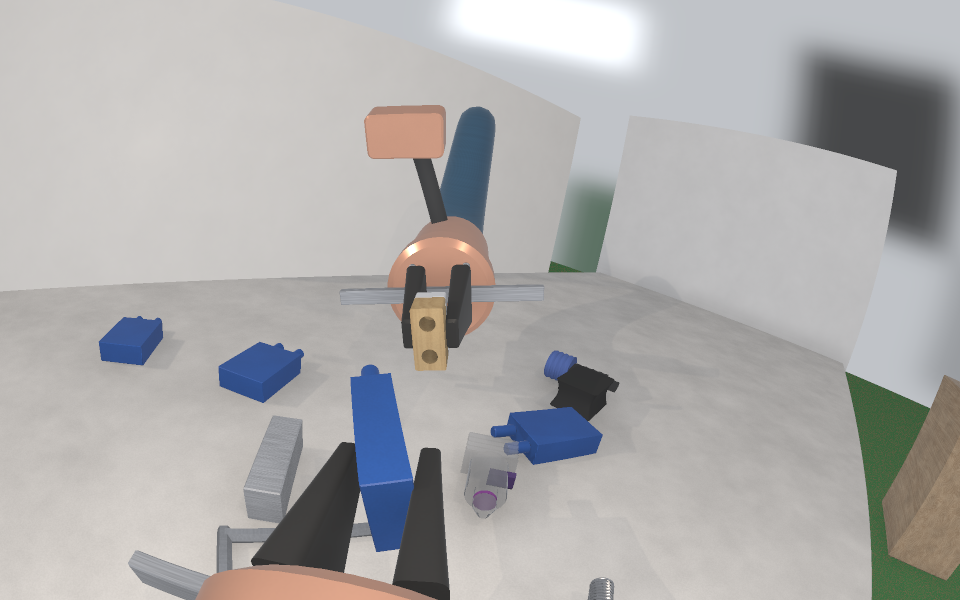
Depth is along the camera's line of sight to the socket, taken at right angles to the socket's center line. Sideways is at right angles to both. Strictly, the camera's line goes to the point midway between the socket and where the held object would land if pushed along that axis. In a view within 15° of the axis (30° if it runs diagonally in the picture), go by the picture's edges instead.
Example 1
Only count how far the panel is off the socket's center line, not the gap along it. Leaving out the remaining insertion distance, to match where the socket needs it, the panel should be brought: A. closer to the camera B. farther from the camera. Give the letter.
A

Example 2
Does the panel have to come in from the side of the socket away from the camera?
Yes

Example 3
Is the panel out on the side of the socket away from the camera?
Yes

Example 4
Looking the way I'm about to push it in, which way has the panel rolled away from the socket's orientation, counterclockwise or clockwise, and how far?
Clockwise, 3°.

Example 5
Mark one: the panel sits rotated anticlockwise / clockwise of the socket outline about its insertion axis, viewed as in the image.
clockwise

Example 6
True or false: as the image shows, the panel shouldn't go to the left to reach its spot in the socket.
True

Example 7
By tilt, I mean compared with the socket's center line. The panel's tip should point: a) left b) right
b
